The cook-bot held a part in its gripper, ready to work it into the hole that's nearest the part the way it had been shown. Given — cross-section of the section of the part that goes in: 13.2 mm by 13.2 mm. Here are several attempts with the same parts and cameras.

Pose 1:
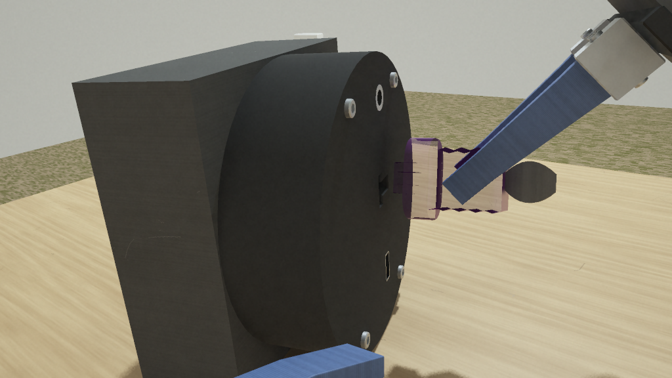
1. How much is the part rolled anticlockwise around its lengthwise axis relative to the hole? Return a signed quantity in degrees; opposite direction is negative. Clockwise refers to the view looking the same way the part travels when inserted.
-21

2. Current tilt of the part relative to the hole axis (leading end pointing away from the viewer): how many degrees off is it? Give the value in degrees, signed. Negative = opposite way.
4

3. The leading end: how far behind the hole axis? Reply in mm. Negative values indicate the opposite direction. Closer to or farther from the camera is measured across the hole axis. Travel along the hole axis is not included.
-1.6

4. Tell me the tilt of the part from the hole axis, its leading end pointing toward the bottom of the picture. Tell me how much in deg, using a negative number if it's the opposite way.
1

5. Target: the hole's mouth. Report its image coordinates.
[383, 186]

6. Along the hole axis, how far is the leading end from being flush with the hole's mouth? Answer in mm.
6.8 mm

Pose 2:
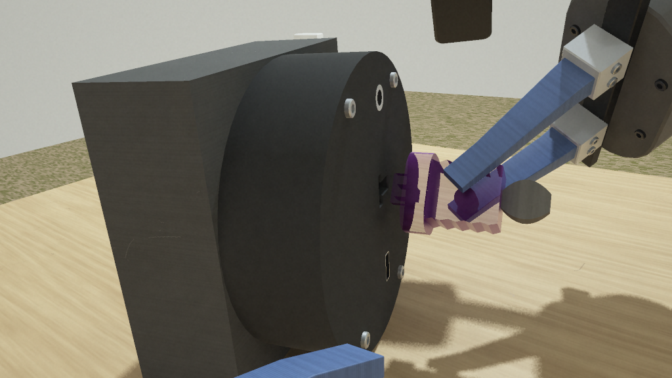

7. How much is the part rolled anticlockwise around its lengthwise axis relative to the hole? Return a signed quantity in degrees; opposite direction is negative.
-35

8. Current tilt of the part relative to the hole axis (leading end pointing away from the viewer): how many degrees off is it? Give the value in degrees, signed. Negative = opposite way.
1

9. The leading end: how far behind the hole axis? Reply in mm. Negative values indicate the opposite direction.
0.8

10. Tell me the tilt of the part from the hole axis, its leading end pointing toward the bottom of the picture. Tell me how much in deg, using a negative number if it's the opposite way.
-1

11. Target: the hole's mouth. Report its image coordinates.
[383, 186]

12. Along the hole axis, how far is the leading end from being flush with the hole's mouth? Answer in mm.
5.3 mm

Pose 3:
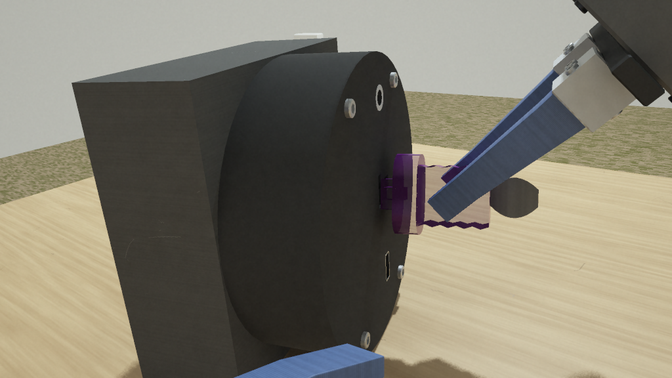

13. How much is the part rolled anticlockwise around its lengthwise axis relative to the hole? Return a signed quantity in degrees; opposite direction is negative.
-18

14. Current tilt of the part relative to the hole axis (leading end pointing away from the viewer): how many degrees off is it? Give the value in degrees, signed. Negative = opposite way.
-4

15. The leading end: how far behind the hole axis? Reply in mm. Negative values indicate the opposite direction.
-1.4

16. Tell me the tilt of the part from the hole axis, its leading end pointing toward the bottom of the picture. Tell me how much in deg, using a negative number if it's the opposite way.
2

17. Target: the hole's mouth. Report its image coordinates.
[383, 186]

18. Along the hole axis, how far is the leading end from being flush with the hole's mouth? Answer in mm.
0.6 mm

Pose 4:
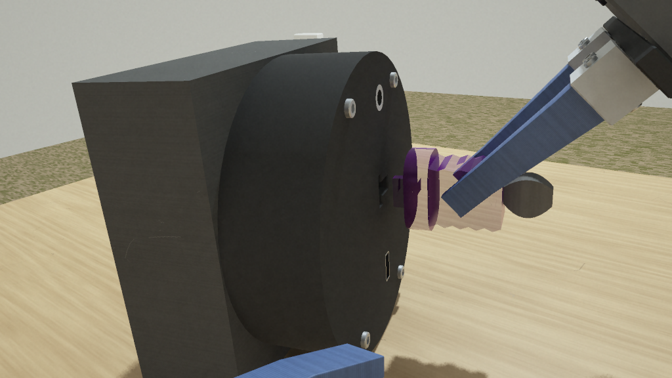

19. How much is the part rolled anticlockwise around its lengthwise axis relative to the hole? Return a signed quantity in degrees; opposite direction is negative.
0

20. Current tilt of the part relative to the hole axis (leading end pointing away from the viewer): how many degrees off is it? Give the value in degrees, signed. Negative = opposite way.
0

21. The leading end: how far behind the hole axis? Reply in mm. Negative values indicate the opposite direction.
0.0

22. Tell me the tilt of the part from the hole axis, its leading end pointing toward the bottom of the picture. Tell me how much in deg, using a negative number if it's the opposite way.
0

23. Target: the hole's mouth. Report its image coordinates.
[383, 186]

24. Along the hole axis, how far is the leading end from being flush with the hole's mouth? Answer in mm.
5.9 mm

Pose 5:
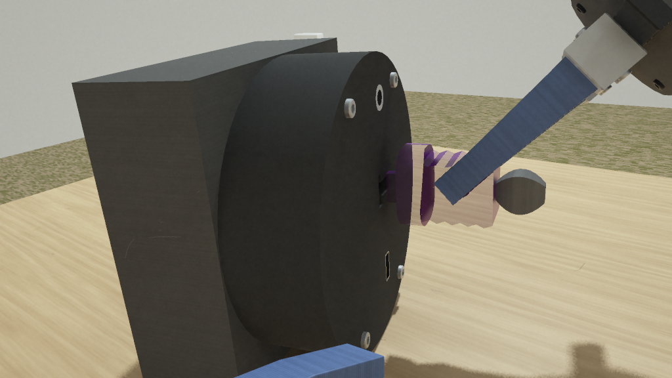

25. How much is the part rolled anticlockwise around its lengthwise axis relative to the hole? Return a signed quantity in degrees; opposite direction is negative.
0

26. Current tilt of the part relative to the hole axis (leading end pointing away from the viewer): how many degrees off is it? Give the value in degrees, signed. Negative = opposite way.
2

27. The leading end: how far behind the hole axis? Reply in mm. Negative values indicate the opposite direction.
0.5

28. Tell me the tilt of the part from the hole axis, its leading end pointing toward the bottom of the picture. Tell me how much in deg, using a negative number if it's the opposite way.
-1

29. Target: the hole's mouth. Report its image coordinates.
[383, 186]

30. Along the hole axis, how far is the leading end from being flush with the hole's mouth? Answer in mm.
3.1 mm

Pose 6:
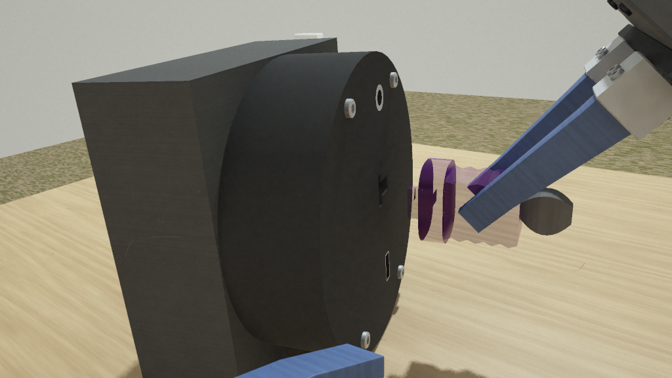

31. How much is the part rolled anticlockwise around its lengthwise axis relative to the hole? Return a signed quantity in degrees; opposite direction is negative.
0

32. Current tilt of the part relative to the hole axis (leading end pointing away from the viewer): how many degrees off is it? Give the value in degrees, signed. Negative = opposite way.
2

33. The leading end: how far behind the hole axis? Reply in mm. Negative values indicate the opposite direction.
-2.0

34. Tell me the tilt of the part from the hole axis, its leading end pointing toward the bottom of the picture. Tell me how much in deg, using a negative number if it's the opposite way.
-2

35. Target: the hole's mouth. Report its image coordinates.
[383, 186]

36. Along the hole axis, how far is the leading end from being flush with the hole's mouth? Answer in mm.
13.2 mm

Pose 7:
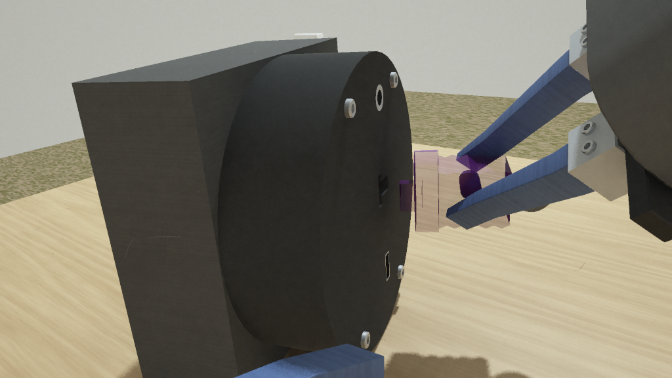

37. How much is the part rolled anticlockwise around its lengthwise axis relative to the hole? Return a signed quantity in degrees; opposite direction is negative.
3

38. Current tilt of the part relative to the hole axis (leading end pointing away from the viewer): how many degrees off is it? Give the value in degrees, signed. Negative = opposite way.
-11

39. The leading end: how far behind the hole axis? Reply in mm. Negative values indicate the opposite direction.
0.2

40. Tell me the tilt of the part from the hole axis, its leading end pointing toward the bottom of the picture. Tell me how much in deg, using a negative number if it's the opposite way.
4

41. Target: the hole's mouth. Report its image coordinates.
[383, 186]

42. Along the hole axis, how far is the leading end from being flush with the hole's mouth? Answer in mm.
7.6 mm

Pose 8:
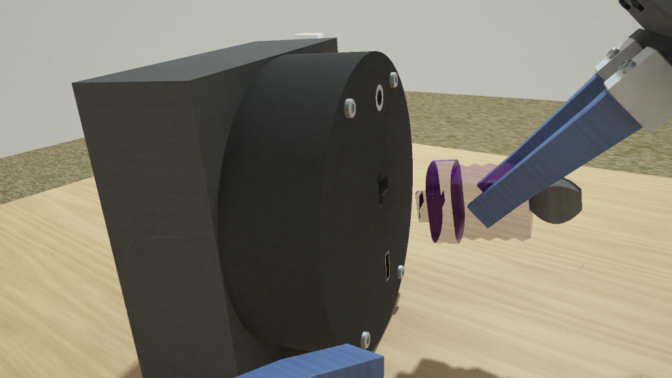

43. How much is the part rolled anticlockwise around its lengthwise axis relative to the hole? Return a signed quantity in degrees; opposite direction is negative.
3

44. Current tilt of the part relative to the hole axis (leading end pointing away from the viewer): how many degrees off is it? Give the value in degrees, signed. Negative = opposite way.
2

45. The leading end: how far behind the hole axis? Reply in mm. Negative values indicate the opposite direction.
0.4

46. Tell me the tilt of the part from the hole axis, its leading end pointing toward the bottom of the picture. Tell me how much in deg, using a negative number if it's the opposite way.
5

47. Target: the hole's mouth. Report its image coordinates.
[383, 186]

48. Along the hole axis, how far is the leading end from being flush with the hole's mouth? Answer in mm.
16.5 mm
